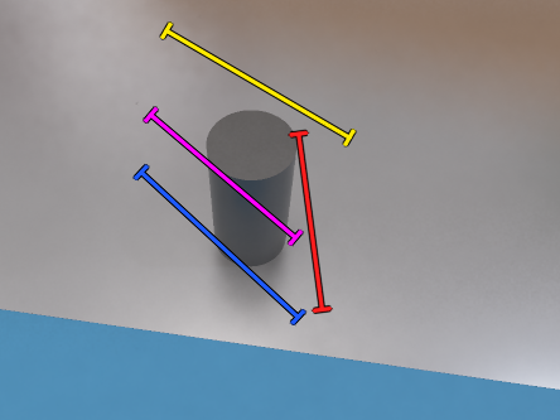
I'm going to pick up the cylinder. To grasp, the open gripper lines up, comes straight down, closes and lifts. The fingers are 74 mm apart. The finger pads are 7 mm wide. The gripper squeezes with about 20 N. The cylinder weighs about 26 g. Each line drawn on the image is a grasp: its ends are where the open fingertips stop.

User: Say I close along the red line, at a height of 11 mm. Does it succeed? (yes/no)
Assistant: no
